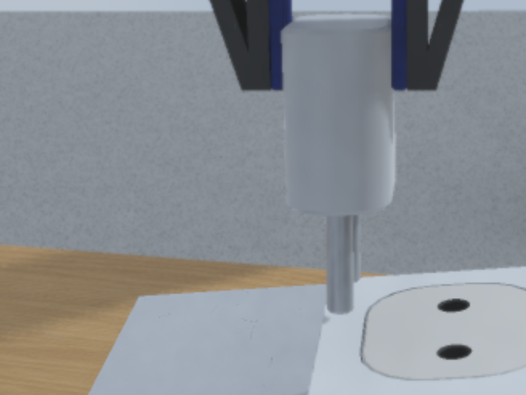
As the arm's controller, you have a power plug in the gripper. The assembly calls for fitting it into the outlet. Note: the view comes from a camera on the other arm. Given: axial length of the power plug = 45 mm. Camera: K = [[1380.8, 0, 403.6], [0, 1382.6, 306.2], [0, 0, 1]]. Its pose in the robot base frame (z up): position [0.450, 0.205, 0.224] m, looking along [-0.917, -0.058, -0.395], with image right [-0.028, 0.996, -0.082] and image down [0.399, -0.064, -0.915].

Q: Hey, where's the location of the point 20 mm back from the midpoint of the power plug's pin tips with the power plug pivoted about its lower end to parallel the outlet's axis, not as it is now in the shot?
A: (332, 182)
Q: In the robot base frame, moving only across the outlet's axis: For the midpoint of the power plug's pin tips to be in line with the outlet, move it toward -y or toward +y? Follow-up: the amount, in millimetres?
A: 18.0 mm +y
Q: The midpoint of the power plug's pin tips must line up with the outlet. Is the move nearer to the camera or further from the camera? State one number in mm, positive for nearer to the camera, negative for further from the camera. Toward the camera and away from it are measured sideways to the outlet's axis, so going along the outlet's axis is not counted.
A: 1.9
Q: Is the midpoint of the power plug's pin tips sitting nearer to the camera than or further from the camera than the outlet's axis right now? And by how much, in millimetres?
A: 1.9 mm further
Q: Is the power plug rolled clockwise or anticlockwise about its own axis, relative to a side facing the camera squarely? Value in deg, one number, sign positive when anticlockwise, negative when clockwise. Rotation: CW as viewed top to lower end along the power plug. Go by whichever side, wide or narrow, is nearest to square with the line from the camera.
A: -4.2
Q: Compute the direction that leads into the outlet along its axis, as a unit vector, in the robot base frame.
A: [0.00, 0.00, -1.00]
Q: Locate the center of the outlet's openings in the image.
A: (453, 327)
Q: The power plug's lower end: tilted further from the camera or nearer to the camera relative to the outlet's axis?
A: Nearer
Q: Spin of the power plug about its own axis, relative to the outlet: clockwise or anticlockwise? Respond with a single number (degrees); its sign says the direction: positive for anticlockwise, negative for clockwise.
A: 0.4
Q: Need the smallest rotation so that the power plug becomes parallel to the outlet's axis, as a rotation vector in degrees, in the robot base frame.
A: [4, 7, 0]
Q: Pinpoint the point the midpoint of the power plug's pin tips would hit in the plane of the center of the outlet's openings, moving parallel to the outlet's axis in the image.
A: (348, 332)
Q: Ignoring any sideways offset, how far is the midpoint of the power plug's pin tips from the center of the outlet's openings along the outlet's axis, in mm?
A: 6.9 mm
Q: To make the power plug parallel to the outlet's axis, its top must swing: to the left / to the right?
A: Left
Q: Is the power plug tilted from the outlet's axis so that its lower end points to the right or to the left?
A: Left
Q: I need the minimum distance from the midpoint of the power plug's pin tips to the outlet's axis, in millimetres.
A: 18.0
